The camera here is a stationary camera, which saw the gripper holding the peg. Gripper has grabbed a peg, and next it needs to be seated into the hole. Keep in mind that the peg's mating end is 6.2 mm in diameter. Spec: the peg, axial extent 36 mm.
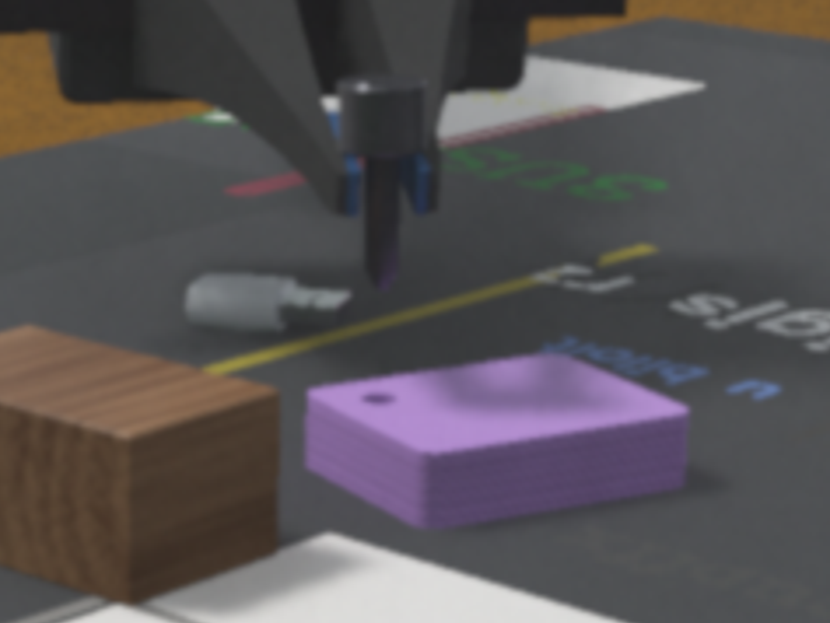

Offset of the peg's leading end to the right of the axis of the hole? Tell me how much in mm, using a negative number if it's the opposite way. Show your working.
Tip at (381, 289), hole at (379, 398)
Gap along the axis ≈ 19.8 mm
Pushed straight in, it lands at (379, 398)
Its miss has a component of 0.1 px left
Scale that way ≈ 5.73 px/mm
Offset = 0.1 / 5.73 = 0.0 mm
So: 0.0

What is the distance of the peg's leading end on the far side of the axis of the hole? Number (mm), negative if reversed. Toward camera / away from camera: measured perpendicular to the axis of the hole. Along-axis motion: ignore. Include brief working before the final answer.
Tip at (381, 289), hole at (379, 398)
Gap along the axis ≈ 19.8 mm
Pushed straight in, it lands at (379, 398)
Its miss has a component of 0.2 px to the far side
Scale that way ≈ 1.62 px/mm
Offset = 0.2 / 1.62 = 0.1 mm
So: +0.1
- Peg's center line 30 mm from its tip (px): (382, 118)
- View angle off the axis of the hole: 73 degrees
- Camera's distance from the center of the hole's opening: 58.9 cm
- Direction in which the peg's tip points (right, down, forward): [0.03, 0.97, 0.26]
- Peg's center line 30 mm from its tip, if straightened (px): (385, 119)
